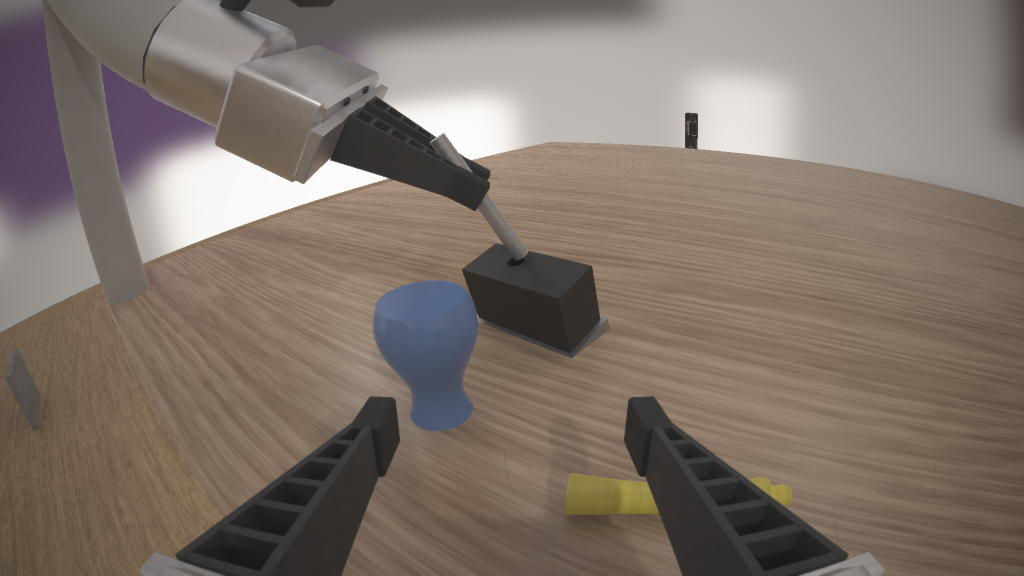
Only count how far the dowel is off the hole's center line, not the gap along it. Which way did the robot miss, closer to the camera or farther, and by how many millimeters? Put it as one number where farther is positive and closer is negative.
+2.7 mm
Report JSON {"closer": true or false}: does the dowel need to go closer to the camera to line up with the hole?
{"closer": true}
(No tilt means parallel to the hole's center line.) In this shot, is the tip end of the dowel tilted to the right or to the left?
It's tilted to the right.
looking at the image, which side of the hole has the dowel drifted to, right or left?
right
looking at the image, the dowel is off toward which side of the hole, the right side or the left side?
the right side
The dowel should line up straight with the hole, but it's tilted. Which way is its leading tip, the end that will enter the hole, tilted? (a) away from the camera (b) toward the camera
b
